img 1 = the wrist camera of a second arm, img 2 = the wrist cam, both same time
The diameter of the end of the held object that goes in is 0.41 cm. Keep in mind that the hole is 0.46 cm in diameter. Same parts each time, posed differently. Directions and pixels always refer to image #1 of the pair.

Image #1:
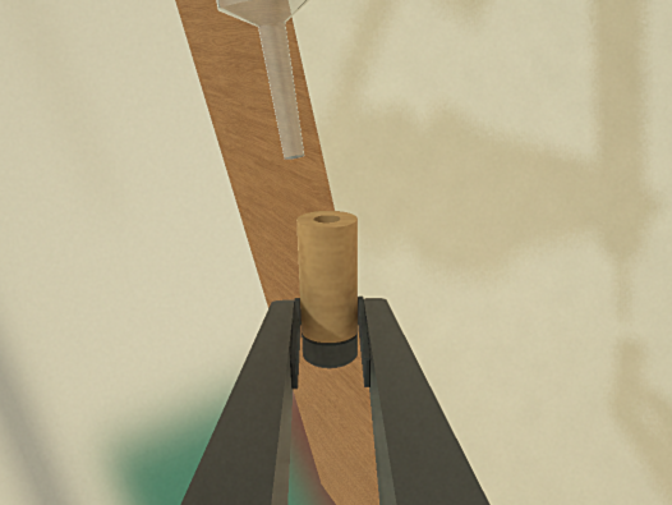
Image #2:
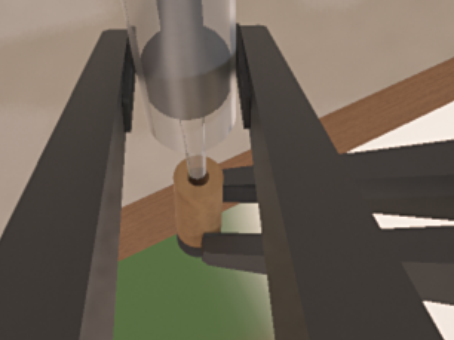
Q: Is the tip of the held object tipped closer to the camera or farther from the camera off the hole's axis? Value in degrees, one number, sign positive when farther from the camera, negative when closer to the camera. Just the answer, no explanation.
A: -3
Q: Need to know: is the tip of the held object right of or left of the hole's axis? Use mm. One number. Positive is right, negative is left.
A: -5.0
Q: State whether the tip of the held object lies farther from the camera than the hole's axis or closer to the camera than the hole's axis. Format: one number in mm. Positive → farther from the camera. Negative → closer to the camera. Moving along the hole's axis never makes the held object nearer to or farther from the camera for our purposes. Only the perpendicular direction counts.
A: 0.4
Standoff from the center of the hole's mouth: 10.2 mm

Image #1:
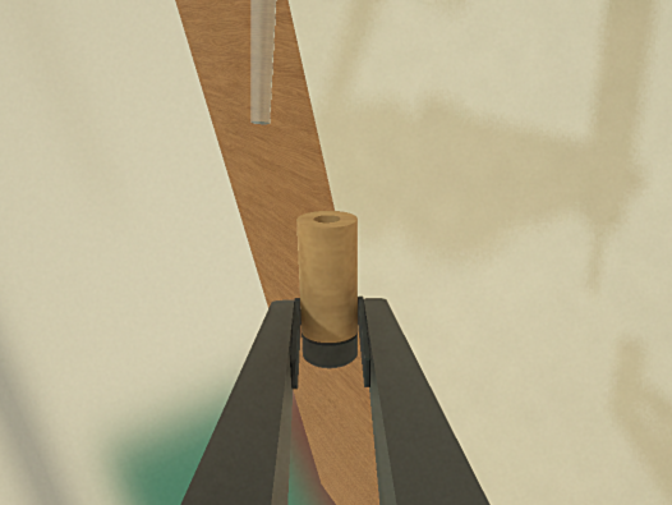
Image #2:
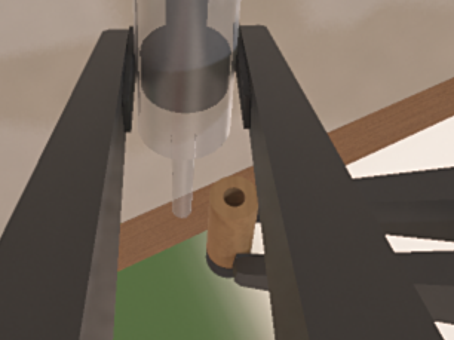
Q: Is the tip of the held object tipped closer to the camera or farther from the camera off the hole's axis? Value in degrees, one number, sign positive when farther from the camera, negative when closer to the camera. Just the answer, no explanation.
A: 1
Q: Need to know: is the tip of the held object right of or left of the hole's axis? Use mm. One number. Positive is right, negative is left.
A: -10.6
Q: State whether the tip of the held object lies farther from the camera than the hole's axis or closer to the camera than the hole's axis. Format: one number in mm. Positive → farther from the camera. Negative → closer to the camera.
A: 11.5
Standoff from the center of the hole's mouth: 14.2 mm

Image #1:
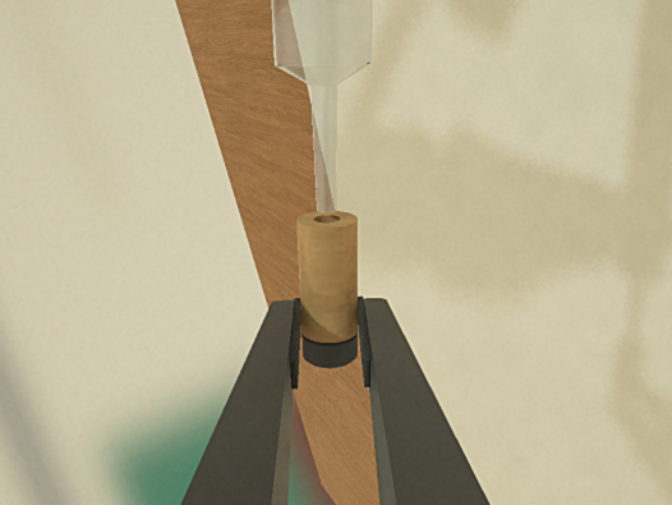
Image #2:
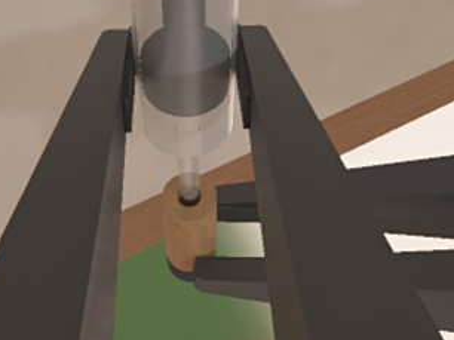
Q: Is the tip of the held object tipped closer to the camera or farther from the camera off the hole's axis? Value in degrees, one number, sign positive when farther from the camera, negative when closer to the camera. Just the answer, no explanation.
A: 0
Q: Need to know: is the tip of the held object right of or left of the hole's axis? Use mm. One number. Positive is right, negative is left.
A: 0.0
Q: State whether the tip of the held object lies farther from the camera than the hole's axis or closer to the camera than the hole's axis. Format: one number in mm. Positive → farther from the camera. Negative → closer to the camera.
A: 0.0
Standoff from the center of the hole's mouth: 1.5 mm
